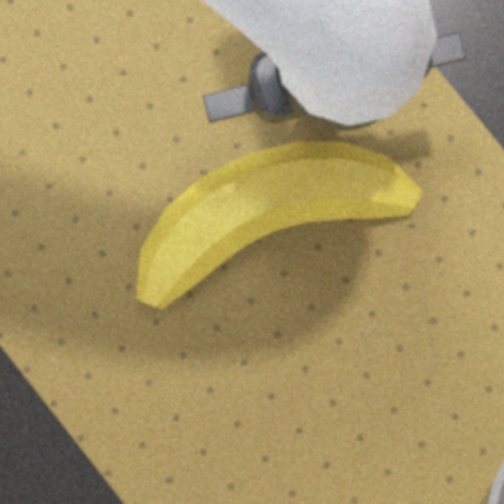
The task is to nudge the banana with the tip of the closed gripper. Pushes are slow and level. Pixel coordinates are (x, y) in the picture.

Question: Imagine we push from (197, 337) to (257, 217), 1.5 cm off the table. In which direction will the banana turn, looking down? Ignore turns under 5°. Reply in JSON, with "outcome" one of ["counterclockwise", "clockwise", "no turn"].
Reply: {"outcome": "clockwise"}
